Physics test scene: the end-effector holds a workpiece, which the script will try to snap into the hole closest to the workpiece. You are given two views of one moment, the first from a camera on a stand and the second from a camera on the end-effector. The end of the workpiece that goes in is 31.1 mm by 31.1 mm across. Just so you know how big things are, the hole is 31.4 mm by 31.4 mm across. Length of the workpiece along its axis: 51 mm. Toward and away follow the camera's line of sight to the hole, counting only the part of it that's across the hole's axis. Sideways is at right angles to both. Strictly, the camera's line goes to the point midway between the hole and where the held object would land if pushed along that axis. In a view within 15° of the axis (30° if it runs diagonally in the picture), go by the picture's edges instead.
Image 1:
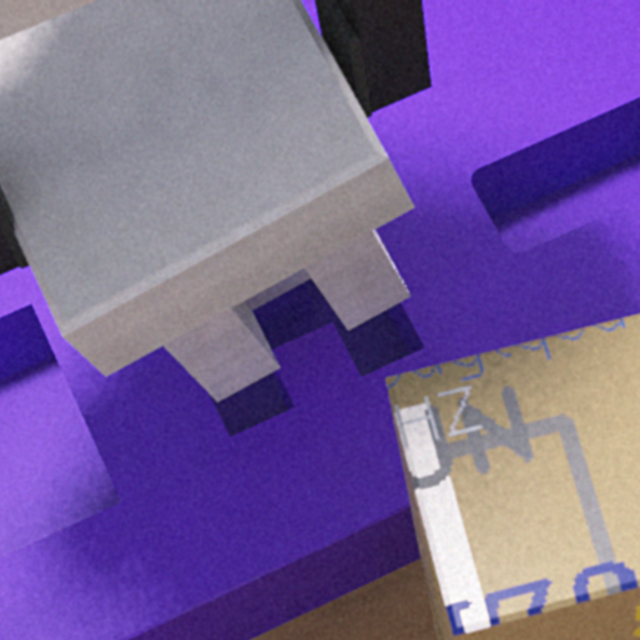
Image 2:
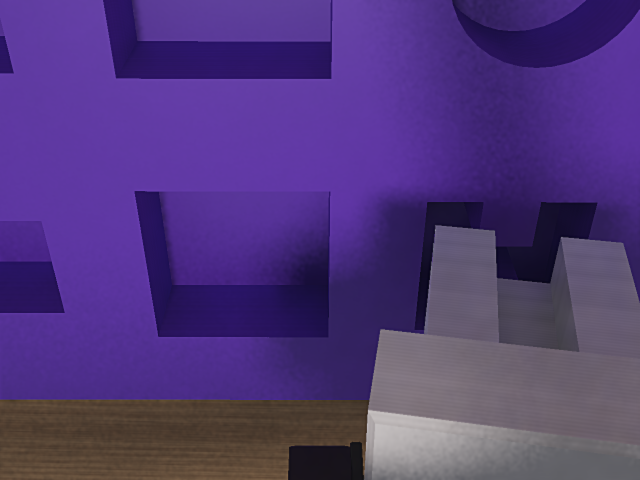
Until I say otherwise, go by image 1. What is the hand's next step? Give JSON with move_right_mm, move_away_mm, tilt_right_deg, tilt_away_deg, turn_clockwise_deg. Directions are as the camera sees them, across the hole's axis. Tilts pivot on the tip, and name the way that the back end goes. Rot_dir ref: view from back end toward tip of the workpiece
{"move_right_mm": 0.1, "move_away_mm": -1.4, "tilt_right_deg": 10, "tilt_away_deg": 2, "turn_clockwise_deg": 0}
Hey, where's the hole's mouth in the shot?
[285, 306]
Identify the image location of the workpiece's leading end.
[272, 265]
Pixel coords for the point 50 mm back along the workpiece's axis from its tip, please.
[154, 106]
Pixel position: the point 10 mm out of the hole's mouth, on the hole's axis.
[276, 275]
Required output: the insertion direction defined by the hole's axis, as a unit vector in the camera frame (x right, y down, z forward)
[0.02, 0.40, 0.91]
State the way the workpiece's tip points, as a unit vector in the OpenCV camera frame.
[0.17, 0.32, 0.93]
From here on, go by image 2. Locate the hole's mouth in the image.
[500, 270]
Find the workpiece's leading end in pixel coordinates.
[513, 299]
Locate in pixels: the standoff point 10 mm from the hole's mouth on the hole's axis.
[511, 302]
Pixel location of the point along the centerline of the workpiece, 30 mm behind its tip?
[521, 426]
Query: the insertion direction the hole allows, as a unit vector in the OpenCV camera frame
[0.00, -0.57, 0.82]
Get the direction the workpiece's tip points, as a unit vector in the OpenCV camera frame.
[0.17, -0.57, 0.80]
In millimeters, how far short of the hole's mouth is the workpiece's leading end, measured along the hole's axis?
11 mm
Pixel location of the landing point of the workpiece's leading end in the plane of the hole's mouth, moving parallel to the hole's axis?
[501, 264]
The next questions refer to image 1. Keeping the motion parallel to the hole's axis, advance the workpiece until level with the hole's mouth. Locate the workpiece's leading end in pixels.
[281, 298]
